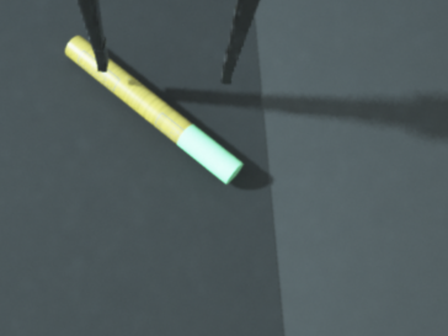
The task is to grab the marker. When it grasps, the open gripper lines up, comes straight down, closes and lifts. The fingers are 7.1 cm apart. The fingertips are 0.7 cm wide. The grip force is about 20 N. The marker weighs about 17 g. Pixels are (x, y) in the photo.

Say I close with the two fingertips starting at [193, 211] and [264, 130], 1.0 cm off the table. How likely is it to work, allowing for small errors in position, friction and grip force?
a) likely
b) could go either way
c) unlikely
b
